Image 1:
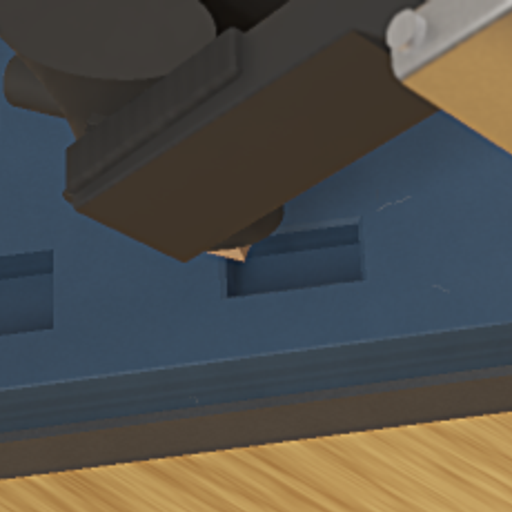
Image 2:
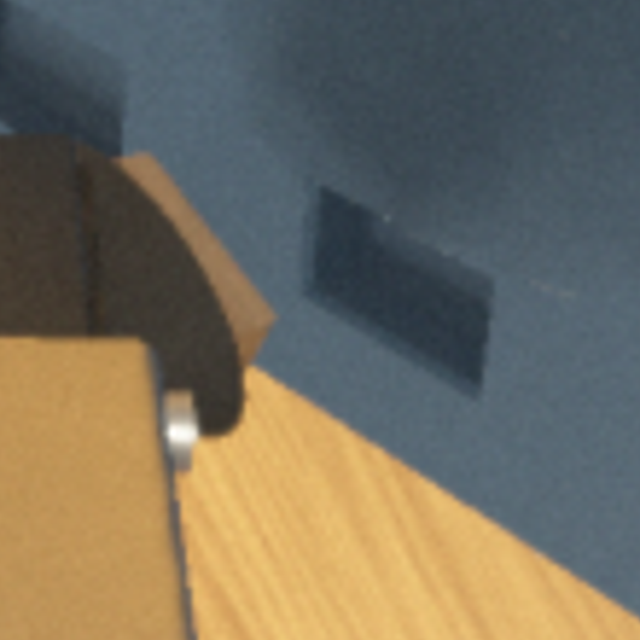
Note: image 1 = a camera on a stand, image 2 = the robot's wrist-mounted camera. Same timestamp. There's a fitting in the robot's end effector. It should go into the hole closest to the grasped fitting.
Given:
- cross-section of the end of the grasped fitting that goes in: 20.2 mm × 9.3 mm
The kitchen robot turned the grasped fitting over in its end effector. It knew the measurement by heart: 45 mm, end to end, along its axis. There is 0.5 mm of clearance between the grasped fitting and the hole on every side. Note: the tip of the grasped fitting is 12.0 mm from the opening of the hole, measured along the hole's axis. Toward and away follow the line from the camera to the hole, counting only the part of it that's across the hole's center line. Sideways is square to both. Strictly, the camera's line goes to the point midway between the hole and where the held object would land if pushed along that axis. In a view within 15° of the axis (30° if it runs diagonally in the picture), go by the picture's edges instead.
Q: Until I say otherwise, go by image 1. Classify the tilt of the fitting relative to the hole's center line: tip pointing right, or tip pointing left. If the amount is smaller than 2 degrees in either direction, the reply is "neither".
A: neither
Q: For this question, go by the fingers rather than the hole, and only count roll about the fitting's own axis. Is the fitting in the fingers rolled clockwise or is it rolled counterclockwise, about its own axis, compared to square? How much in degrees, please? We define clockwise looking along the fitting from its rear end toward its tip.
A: 25 degrees clockwise
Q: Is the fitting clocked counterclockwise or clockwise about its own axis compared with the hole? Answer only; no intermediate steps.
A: clockwise
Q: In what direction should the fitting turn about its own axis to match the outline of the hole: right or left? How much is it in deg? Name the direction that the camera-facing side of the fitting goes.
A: 25 degrees right
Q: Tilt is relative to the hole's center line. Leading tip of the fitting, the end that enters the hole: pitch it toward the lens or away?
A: Away
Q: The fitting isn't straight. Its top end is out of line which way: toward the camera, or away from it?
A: away
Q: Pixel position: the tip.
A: (196, 222)
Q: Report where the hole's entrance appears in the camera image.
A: (291, 257)
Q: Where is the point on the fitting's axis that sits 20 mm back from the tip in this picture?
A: (157, 140)
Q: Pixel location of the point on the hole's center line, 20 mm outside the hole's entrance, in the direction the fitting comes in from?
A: (260, 185)
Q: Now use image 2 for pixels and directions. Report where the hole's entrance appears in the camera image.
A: (391, 286)
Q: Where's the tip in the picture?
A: (196, 267)
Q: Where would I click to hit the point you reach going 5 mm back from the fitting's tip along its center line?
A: (151, 282)
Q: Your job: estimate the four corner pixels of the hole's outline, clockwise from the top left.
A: (312, 186), (487, 283), (474, 391), (305, 289)
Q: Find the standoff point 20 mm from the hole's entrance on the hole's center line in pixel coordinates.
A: (210, 355)
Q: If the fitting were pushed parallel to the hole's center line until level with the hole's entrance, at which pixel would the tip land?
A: (301, 230)
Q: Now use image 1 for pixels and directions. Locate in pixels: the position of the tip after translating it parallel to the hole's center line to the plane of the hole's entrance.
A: (218, 264)
